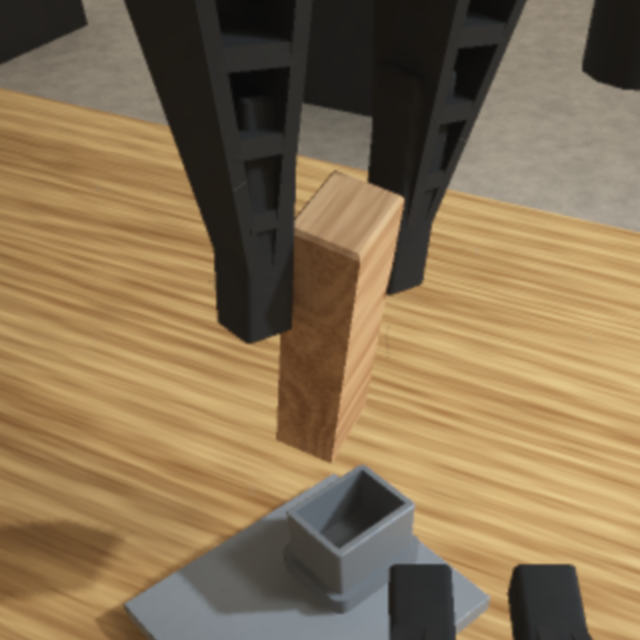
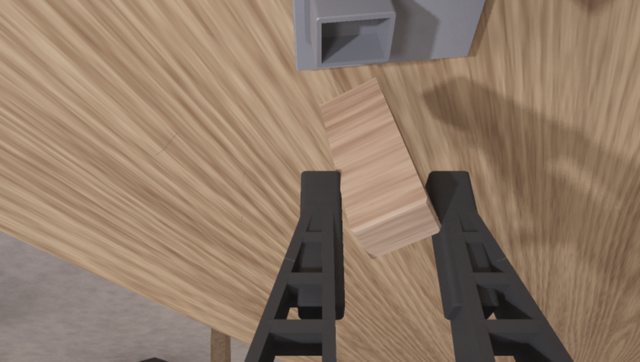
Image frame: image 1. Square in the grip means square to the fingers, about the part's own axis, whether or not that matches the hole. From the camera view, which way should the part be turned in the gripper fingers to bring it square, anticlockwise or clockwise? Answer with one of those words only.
clockwise
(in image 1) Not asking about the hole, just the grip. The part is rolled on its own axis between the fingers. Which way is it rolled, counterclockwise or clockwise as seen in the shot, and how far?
Counterclockwise, 26.4°
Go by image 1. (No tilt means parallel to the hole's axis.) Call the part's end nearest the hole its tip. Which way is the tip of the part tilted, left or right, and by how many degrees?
Left, 7.0 degrees
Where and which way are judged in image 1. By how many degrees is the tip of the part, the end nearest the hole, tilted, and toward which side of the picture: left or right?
7.0° to the left
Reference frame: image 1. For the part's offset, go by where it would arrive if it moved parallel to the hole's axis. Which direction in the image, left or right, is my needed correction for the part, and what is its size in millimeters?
Right, 6.1 mm
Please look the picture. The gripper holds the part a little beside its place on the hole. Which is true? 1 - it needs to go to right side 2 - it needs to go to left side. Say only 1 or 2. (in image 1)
1
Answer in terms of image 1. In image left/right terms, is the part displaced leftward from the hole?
Yes
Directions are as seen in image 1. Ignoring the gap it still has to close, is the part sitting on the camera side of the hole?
No
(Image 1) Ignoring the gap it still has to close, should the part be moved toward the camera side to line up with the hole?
Yes
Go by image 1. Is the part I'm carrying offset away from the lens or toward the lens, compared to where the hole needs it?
It's offset away from the lens.
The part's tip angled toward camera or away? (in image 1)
away
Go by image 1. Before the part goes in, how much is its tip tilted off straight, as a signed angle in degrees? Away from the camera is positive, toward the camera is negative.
+9.3°
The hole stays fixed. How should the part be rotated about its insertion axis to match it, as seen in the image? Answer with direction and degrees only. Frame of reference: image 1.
clockwise 24.9 degrees
